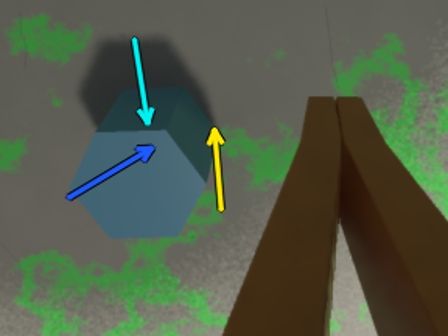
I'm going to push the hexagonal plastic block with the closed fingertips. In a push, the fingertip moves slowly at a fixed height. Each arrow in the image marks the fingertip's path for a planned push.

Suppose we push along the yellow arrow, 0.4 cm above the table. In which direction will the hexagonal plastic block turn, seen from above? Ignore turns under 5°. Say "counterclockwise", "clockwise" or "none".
counterclockwise
